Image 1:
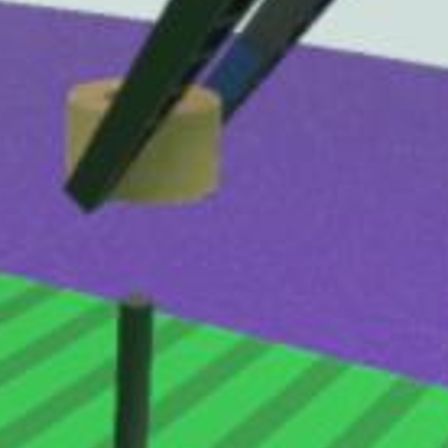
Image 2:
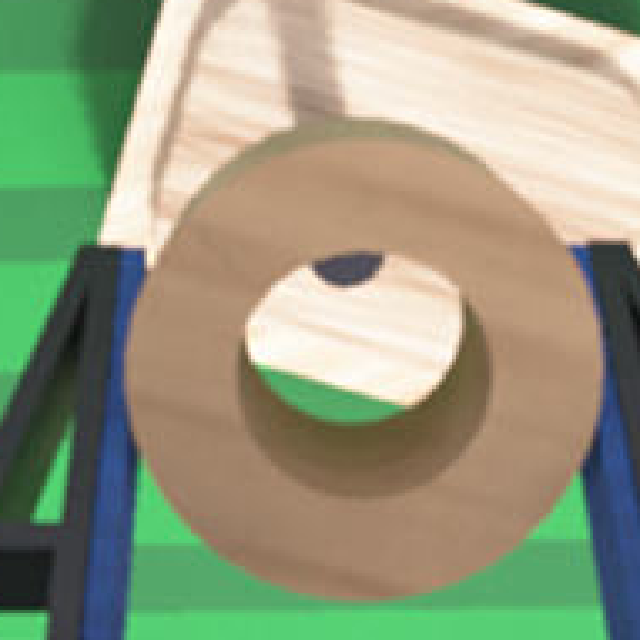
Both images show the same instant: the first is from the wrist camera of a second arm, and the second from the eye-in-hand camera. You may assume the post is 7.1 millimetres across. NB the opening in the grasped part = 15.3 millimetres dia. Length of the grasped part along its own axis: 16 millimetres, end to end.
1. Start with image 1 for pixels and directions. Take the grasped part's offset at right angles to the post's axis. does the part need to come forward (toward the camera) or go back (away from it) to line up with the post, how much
back, 0.6 mm

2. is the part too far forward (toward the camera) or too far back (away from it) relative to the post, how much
too far forward, 0.6 mm

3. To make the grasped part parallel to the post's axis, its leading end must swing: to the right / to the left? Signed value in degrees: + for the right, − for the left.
0

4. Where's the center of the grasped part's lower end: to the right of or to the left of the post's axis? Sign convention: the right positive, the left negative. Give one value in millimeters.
0.4
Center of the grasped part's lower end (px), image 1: [142, 181]
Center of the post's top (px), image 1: [136, 299]
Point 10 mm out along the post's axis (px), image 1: [138, 250]
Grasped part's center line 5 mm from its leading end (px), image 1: [143, 155]
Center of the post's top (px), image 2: [345, 249]
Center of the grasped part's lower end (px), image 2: [352, 318]
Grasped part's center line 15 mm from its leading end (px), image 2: [362, 372]
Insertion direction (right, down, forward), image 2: [0.00, -0.21, 0.98]
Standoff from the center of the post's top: 24.2 mm
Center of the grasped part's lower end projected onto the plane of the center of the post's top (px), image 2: [342, 256]
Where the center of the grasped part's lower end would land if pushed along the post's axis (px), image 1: [138, 300]

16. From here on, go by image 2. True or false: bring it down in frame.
False

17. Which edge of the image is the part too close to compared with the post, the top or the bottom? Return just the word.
bottom
